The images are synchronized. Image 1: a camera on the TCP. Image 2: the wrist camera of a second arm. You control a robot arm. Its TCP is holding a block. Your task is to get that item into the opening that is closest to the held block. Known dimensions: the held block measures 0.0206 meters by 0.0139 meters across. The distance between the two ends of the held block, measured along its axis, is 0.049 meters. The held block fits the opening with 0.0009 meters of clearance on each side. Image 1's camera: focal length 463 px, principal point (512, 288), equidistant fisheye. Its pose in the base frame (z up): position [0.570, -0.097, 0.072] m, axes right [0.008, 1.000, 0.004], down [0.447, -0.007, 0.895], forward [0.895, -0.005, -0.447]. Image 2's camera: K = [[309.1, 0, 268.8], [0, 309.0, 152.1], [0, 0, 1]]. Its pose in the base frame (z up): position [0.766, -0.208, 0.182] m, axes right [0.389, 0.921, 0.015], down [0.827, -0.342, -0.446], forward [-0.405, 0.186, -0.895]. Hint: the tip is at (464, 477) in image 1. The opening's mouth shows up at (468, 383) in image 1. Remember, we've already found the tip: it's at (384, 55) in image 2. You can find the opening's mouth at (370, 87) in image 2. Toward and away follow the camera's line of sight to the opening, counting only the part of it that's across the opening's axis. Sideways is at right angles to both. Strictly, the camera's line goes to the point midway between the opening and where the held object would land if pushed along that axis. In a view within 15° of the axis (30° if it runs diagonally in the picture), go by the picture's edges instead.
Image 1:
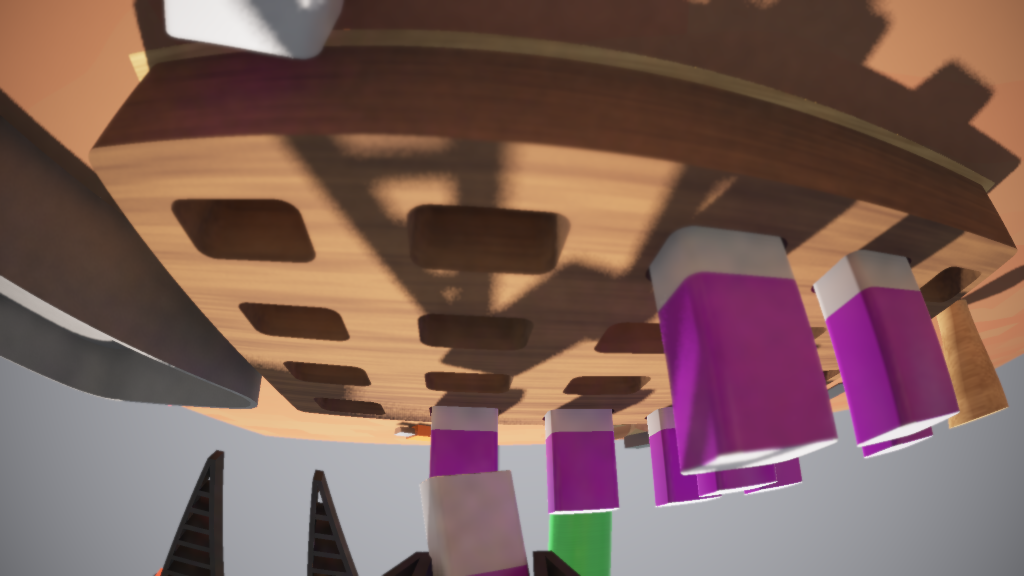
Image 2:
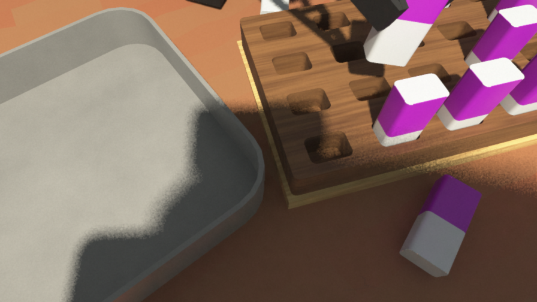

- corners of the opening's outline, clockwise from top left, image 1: (423, 370), (515, 374), (507, 393), (426, 390)
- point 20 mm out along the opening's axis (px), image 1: (466, 459)
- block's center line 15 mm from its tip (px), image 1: (474, 537)
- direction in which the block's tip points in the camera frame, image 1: [-0.17, -0.86, 0.49]
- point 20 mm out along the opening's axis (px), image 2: (381, 61)
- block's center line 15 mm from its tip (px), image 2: (399, 28)
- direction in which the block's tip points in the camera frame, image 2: [-0.14, 0.54, 0.83]
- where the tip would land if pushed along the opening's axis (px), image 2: (370, 88)
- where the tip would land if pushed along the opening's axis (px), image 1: (466, 384)
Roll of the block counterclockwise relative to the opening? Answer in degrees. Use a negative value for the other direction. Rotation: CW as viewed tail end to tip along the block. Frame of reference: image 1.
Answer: -17
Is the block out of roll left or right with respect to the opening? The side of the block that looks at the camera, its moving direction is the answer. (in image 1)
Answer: right
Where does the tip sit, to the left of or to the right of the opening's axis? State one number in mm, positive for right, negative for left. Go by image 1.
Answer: -0.4
